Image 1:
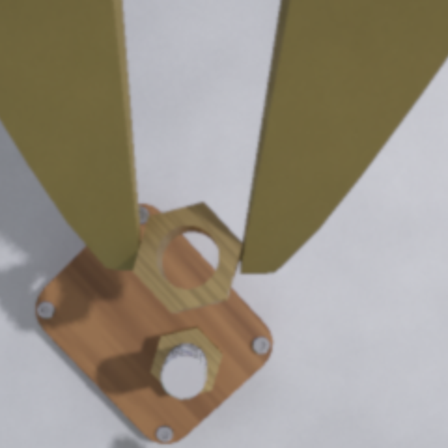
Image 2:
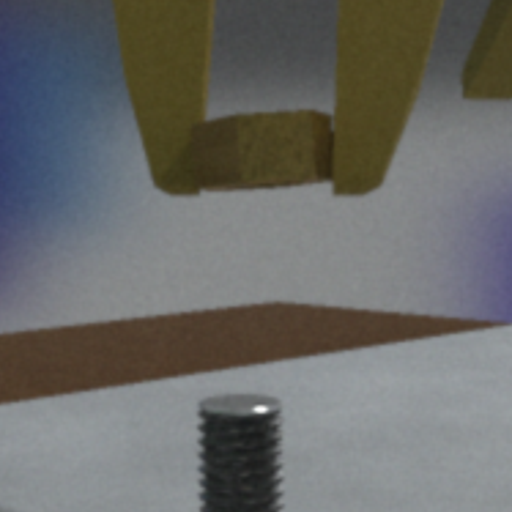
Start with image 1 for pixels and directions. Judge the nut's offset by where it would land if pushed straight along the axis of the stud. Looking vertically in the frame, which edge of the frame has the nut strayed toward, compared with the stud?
The top edge
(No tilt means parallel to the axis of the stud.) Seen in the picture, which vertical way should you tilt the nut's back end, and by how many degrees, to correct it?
Down, 3.6°
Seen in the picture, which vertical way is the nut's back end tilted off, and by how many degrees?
Up, 3.6°
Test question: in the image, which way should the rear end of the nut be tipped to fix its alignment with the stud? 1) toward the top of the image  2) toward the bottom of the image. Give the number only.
2
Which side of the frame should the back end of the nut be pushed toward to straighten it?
Right
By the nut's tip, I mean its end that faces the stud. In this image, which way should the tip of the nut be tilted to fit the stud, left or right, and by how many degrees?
Left, 3.2 degrees
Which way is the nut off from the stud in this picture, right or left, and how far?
Right, 2.4 mm
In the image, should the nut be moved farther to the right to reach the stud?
No
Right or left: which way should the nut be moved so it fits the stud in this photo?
left
